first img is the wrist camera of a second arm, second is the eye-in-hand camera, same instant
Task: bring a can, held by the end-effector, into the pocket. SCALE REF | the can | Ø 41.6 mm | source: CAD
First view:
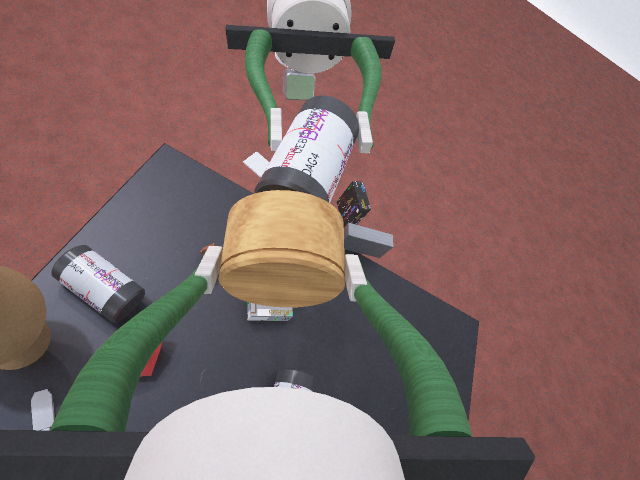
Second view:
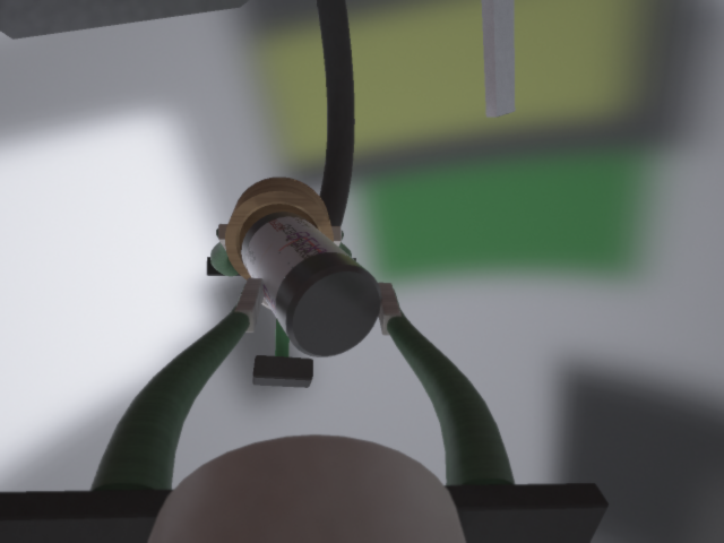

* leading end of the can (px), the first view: (287, 208)
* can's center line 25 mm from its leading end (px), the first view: (302, 176)
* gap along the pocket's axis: 12.4 mm
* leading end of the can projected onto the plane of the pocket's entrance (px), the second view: (280, 239)
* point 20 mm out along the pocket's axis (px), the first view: (288, 194)
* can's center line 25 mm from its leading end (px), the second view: (295, 265)
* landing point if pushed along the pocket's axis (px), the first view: (286, 227)
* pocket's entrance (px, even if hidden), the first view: (286, 224)

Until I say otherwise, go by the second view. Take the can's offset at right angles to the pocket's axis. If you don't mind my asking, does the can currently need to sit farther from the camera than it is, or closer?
farther
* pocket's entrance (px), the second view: (280, 243)
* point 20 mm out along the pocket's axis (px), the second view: (279, 257)
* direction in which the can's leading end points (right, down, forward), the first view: [-0.32, 0.80, -0.51]
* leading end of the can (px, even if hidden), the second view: (279, 247)

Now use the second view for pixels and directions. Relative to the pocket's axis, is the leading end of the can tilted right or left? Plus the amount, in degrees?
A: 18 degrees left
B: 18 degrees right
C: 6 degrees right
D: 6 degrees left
A

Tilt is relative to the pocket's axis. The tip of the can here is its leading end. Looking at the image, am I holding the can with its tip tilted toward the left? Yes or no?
Yes

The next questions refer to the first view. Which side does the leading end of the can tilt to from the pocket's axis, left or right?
left
